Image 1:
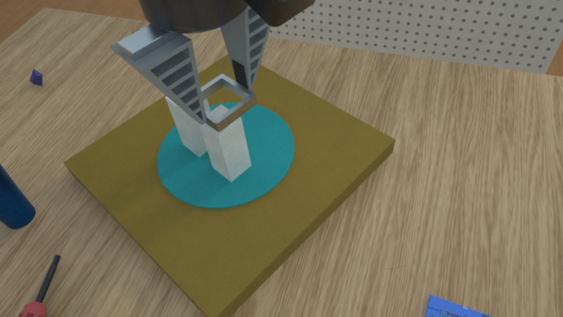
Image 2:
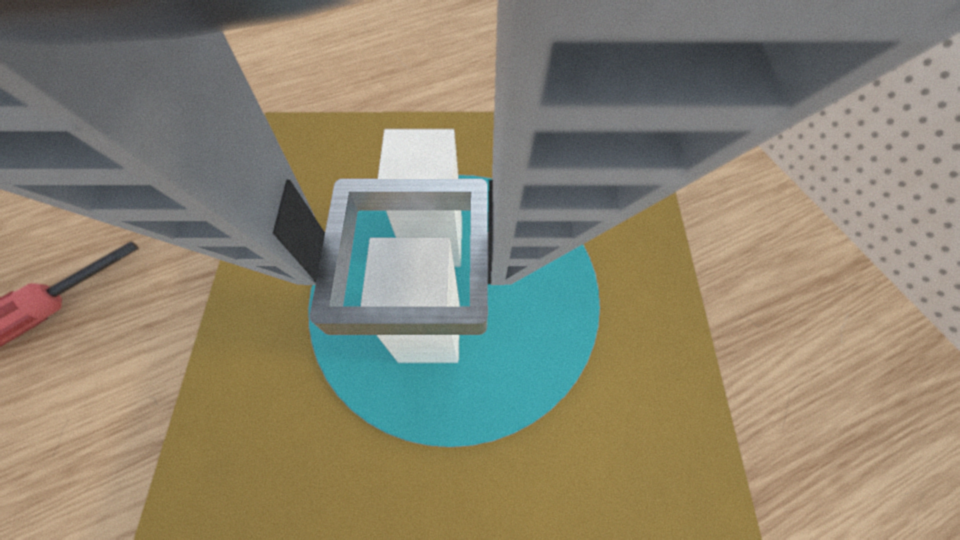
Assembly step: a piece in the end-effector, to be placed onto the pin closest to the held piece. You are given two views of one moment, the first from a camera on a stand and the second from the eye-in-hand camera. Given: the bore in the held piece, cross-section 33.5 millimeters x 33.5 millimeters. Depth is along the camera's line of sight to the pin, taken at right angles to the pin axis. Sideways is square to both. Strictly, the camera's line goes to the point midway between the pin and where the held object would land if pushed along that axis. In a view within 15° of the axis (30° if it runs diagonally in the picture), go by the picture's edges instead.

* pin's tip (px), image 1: [219, 119]
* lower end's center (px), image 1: [221, 106]
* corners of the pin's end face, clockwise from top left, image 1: [197, 121], [221, 104], [241, 117], [217, 135]
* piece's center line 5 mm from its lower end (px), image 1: [220, 101]
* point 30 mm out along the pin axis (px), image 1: [212, 92]
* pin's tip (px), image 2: [406, 274]
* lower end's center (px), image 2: [410, 261]
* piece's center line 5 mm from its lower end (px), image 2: [407, 252]
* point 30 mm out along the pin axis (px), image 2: [386, 222]
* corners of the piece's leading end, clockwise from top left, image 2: [345, 198], [486, 198], [487, 335], [321, 335]
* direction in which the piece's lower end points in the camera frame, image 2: [0.00, 0.44, 0.90]
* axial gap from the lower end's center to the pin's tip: 14.2 mm
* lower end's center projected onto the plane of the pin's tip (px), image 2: [417, 282]
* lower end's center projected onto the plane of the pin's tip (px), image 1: [224, 118]
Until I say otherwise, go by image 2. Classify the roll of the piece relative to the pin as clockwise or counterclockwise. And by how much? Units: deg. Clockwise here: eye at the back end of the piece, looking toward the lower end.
0°
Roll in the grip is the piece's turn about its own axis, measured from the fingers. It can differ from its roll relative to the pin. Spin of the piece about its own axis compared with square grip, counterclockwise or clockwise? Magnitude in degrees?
0°
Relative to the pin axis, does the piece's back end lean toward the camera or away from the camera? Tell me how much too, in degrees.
0°
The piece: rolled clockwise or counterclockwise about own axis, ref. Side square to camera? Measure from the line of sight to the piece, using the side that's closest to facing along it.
clockwise
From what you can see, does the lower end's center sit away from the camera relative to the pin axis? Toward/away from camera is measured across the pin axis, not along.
no
